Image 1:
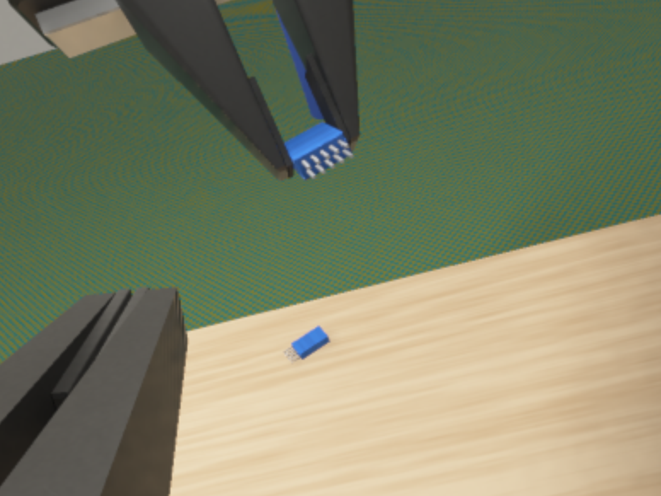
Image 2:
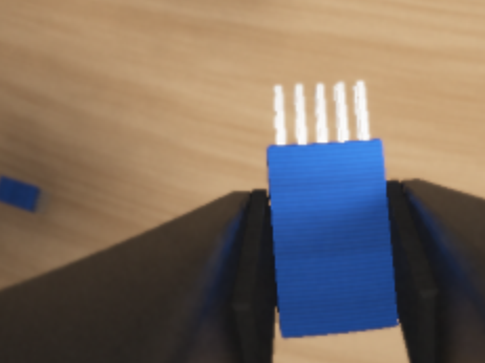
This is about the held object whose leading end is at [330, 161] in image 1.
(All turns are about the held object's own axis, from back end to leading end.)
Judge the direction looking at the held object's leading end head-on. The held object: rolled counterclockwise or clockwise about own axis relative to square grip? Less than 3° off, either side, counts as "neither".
counterclockwise
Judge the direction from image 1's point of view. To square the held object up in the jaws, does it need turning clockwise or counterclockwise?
clockwise
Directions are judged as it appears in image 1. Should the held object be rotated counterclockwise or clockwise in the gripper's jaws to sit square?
clockwise
